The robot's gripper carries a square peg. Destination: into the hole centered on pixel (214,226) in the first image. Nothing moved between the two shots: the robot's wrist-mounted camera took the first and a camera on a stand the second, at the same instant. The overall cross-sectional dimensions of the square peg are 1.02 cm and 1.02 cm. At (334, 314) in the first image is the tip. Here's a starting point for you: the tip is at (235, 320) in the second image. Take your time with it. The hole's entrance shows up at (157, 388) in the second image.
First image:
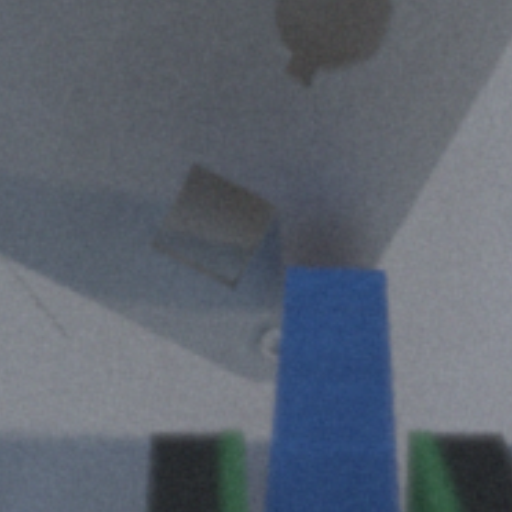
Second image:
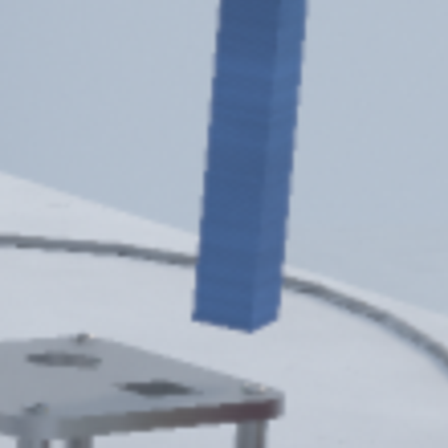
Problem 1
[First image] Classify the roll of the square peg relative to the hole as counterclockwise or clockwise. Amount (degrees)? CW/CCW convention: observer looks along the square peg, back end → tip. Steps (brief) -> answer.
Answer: Across its tip, its midline runs from (285, 312) to (383, 315)
Matched to the hole, that would run from (292, 291) to (376, 336)
So it's rolled about 28° counterclockwise
Final answer: Counterclockwise, 28°

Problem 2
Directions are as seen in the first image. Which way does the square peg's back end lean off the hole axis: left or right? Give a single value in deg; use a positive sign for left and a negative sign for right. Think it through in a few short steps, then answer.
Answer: Tip at (334, 314)
30 mm back along its center line: (332, 441)
If it were straight, that would be at (359, 417)
The difference has a component of 30.1 px left
At about 11.36 px/mm, that's 30.1 / 11.36 = 2.6 mm
Its back end leans asin(2.6 / 30) = 5° that way, so its tip points right
Final answer: 5

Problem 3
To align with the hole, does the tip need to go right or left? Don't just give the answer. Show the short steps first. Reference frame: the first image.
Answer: Tip at (334, 314), hole at (214, 226)
Gap along the axis ≈ 9.8 mm
Pushed straight in, it lands at (328, 287)
Its miss has a component of 103.9 px right
Scale that way ≈ 9.16 px/mm
Offset = 103.9 / 9.16 = 11.3 mm
Final answer: Left

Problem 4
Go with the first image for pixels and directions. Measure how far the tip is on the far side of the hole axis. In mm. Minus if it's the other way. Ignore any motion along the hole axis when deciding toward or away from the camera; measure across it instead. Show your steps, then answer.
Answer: The first image: tip at (334, 314), hole at (214, 226)
The second image: tip at (235, 320), hole at (157, 388)
Let g be the gap along the axis, d the offset away from the first image's camera, and s the offset to the right in the first image
s ≈ 11.3 mm
In the first image it looks 9.5 mm out along the axis: 0.26 g + 0.96 d - 0.12 s = 9.5
In the second image it looks 11.2 mm out along the axis: 0.98 g - 0.05 d + 0.18 s = 11.2
Solving: g = 9.8 mm, d = 8.7 mm
Final answer: 8.7

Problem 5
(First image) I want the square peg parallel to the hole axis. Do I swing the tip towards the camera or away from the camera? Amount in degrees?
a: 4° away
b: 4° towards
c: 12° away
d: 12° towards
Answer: a

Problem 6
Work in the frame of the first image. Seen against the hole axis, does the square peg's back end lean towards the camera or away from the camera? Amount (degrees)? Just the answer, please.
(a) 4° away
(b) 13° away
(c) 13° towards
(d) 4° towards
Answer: a
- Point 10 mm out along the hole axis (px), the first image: (215, 251)
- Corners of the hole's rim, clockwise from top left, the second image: (109, 385), (165, 380), (205, 392), (148, 397)
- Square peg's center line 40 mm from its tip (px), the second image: (257, 70)
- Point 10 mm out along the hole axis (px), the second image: (160, 324)
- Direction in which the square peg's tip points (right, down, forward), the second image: [-0.09, 0.97, 0.21]
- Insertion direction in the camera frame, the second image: [-0.05, 0.99, 0.11]
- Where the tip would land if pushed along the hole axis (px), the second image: (232, 382)
